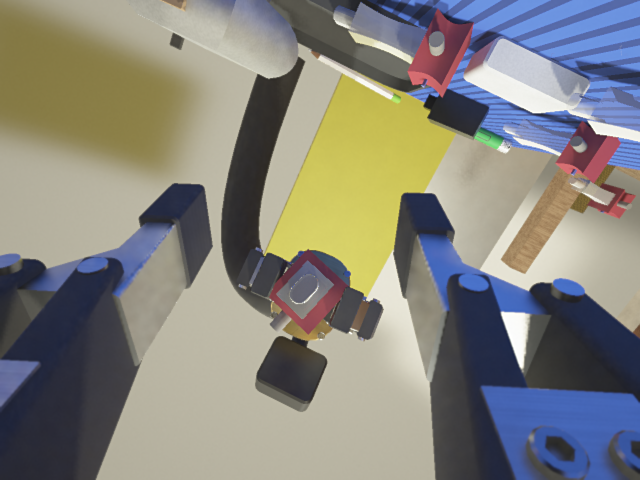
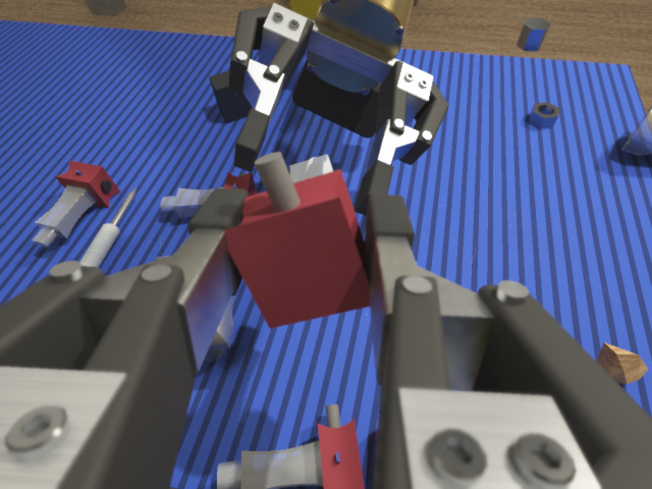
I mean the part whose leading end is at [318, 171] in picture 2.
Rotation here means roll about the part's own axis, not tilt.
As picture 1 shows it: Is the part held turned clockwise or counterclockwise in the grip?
clockwise
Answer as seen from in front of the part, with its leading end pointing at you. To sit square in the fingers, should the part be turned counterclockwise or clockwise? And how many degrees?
19.5° counterclockwise
